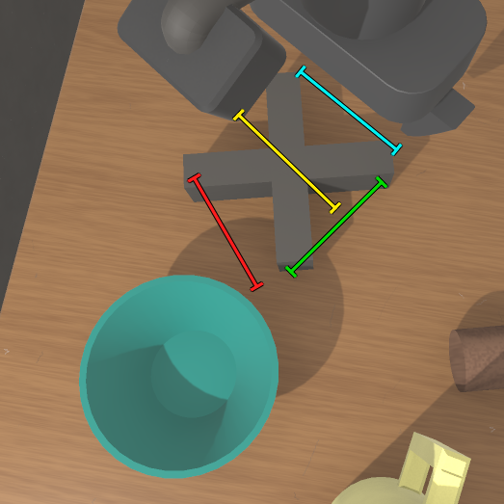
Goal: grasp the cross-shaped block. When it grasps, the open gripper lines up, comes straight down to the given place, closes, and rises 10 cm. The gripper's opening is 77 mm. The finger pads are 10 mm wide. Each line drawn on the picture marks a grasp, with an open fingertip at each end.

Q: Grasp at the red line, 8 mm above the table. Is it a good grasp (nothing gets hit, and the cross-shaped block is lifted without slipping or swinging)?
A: No.
